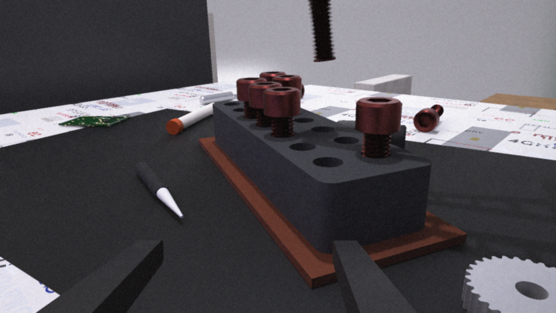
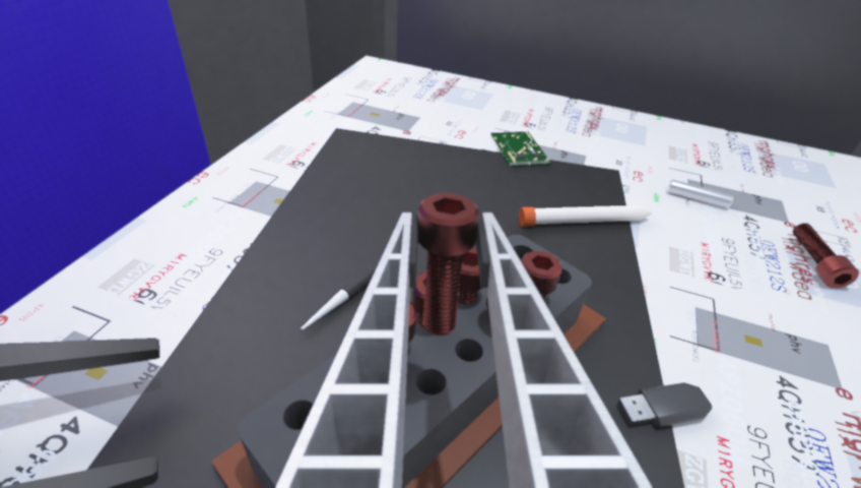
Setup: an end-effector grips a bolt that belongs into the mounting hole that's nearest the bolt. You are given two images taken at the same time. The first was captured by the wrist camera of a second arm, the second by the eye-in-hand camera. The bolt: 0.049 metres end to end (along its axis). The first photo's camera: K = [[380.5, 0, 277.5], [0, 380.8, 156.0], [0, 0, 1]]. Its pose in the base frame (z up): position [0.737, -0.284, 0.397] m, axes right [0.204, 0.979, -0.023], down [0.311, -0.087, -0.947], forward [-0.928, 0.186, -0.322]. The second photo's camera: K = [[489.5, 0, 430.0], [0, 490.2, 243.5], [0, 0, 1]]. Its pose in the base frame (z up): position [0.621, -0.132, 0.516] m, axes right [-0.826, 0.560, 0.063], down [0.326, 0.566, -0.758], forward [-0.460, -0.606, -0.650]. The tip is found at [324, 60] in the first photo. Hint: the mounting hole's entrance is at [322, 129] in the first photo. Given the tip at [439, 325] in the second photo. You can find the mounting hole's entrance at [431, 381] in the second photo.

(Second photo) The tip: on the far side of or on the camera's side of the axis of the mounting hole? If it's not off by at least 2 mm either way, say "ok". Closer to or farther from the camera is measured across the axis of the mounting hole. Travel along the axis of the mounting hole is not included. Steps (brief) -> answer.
The second photo: tip at [439, 325], mounting hole at [431, 381]
The first photo: tip at [324, 60], mounting hole at [322, 129]
Let g be the gap along the axis, d the offset away from the second photo's camera, and s the offset to the right in the second photo
s ≈ 0.7 mm
In the second photo it looks 19.8 mm out along the axis: 0.56 g + 0.83 d = 19.8
In the first photo it looks 34.9 mm out along the axis: 0.97 g + 0.09 d + 0.24 s = 34.9
Solving: g = 35.8 mm, d = -0.3 mm
So: ok

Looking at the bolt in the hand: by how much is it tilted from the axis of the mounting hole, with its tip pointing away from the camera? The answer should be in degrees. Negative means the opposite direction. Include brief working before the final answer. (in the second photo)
Tip at [439, 325]
30 mm back along its center line: [444, 257]
If it were straight, that would be at [446, 264]
The difference has a component of 6.5 px away from the camera
At about 2.09 px/mm, that's 6.5 / 2.09 = 3.1 mm
Its top leans asin(3.1 / 30) = 6° that way, so its tip points towards the camera
So: -6

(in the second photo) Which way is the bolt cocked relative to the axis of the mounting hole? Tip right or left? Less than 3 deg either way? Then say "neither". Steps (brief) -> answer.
Tip at [439, 325]
30 mm back along its center line: [444, 257]
If it were straight, that would be at [446, 264]
The difference has a component of 2.2 px left
At about 3.1 px/mm, that's 2.2 / 3.1 = 0.7 mm
Its top leans asin(0.7 / 30) = 1° that way, so its tip points right
So: neither

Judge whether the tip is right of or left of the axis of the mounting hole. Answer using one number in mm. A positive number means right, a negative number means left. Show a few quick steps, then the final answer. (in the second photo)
Tip at [439, 325], mounting hole at [431, 381]
Gap along the axis ≈ 35.9 mm
Pushed straight in, it lands at [432, 382]
Its miss has a component of 1.8 px right
Scale that way ≈ 2.45 px/mm
Offset = 1.8 / 2.45 = 0.7 mm
So: 0.7
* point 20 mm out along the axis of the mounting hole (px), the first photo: [323, 92]
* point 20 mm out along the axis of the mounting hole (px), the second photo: [434, 351]
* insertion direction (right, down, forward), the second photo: [-0.06, 0.76, 0.65]
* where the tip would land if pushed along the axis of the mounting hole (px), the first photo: [323, 128]
